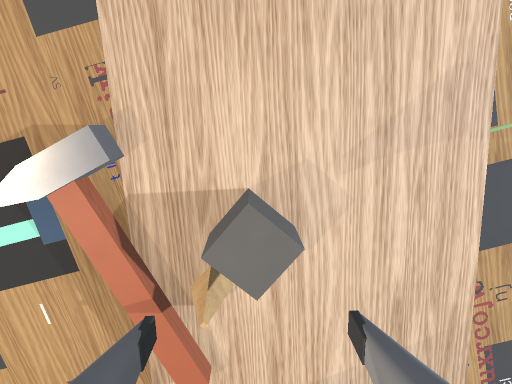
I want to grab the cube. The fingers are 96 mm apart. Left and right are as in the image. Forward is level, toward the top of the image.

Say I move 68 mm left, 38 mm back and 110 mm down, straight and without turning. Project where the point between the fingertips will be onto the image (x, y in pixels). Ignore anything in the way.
(171, 285)

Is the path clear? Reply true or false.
false
